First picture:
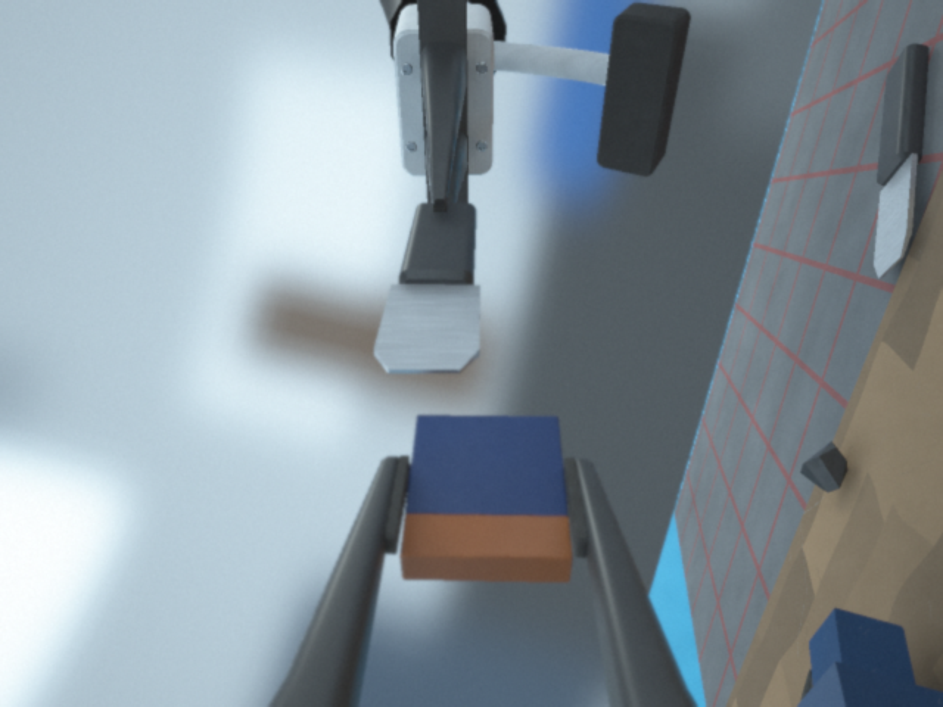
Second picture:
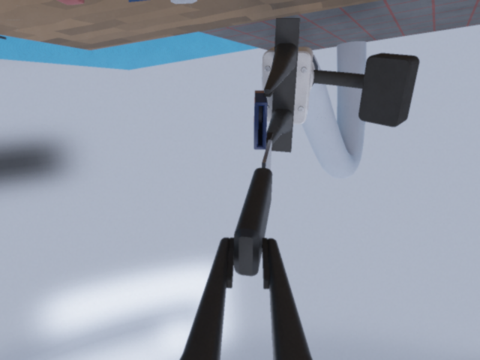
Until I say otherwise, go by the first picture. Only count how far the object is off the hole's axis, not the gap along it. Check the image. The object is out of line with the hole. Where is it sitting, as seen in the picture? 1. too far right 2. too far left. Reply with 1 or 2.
2

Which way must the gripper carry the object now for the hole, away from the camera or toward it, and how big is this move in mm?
Away from the camera, 5.0 mm.

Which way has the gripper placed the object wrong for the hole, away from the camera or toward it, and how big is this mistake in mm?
Toward the camera, 5.0 mm.

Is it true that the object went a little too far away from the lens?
No

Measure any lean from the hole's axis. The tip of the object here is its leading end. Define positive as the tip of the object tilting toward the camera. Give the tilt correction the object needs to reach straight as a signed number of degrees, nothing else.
-8
